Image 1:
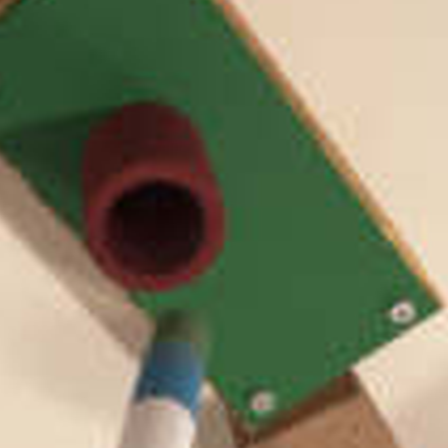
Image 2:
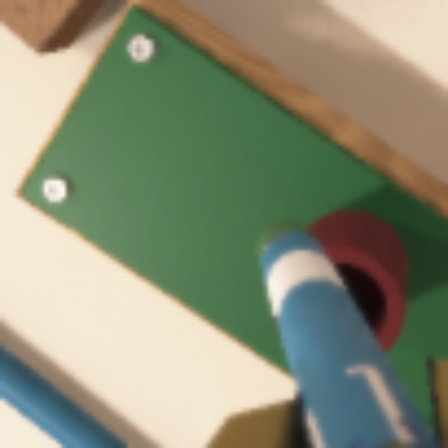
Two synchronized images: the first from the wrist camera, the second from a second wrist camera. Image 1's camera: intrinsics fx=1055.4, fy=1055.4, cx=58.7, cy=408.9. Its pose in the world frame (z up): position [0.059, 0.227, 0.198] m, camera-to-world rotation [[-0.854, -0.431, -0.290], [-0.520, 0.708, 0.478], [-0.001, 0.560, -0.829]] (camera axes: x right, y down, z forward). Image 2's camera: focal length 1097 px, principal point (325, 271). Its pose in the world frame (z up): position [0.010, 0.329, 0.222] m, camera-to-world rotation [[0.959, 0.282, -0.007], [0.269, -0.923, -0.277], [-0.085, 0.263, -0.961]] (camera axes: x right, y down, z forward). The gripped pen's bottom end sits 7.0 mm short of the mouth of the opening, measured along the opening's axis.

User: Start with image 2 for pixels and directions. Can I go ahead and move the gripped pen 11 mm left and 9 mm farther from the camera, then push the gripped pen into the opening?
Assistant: Not yet. That move goes the wrong way. Swing the gripped pen's back end 10° left and 7° farther from the camera, pivoting on its leading end. Move the gripped pen 11 mm right and 9 mm farther from the camera. Then push it straight in.
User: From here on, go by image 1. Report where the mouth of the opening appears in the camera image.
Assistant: (155, 229)
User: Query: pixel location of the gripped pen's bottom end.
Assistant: (181, 332)
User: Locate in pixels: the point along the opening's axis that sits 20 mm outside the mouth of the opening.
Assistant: (166, 293)
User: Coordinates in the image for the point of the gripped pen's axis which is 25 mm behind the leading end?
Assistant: (159, 425)
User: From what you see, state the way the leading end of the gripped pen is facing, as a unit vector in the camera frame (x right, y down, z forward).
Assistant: [0.21, -0.54, 0.81]
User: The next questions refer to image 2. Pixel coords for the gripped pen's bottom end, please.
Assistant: (286, 247)
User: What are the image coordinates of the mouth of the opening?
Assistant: (339, 309)
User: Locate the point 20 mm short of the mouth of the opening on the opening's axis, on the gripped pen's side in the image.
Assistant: (328, 351)
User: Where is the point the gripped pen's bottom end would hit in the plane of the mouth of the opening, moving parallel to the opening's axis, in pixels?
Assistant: (291, 236)
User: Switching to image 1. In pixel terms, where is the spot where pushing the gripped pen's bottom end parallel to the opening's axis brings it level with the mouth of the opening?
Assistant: (176, 309)
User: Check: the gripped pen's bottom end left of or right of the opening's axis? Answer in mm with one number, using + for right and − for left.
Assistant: 1
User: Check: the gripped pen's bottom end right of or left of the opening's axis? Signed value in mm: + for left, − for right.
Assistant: -1
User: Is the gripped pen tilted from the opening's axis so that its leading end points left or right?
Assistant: right
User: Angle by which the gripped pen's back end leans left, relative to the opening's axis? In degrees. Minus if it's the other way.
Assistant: 12
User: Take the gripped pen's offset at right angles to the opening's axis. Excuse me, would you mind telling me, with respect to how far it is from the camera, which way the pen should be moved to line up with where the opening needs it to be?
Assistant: Nearer the camera
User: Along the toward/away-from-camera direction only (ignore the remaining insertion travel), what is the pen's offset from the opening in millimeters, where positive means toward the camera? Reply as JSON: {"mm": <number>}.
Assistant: {"mm": -14}
